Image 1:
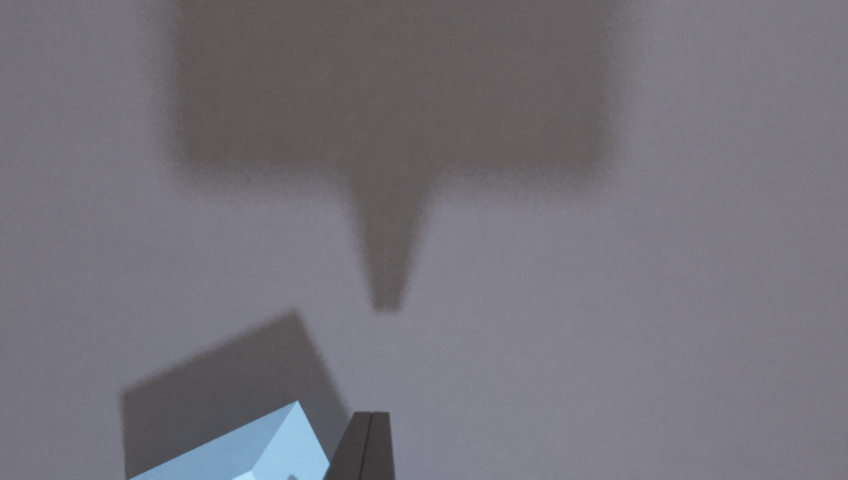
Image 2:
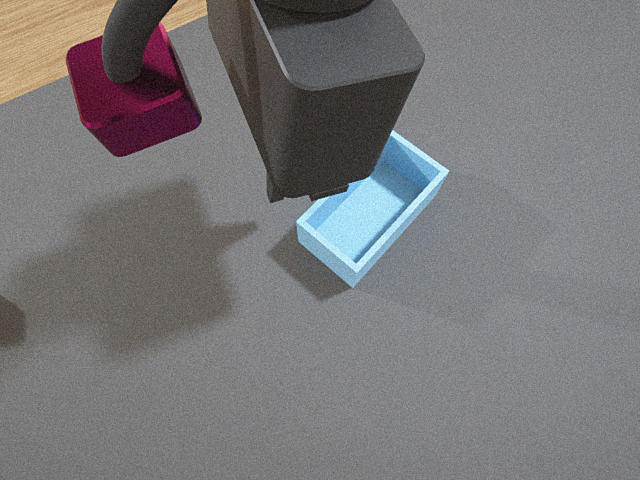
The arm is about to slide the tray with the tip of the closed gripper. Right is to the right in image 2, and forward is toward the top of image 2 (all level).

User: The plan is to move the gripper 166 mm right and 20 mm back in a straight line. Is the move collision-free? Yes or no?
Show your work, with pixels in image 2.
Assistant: Path of the gripper's tip: [275, 198] to [530, 226]
Height above the table: 31 mm to 31 mm
After 22 mm, a finger hits the tray at [317, 200].
Answer: No
